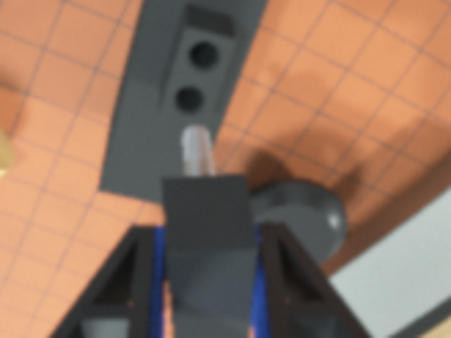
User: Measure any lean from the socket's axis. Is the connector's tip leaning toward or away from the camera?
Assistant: It's leaning toward the camera.
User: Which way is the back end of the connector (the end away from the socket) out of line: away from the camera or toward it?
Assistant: Away from the camera
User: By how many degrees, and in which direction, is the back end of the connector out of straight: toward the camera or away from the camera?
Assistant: 6°, away from the camera
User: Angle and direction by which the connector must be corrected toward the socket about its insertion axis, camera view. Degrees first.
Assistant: 18° clockwise
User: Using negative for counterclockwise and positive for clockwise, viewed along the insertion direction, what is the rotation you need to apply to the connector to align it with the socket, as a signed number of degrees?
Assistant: +18°
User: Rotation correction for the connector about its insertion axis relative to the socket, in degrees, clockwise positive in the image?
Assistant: +18
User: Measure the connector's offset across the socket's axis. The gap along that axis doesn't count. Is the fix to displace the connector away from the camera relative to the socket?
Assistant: No
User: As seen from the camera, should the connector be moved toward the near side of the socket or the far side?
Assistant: near
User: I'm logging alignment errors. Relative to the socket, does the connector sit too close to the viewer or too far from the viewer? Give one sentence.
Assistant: It sits too far from the viewer.
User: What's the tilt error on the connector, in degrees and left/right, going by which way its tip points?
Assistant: 3° left
